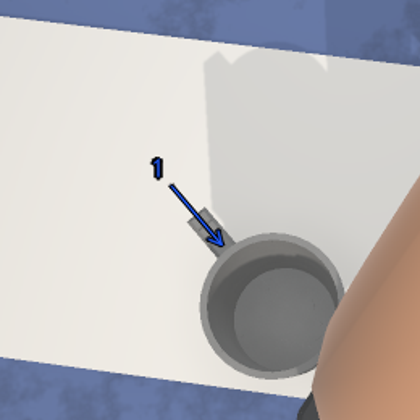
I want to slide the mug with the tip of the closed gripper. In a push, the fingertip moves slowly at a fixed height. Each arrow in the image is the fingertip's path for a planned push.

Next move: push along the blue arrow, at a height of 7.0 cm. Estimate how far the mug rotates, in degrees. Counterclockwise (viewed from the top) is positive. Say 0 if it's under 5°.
0
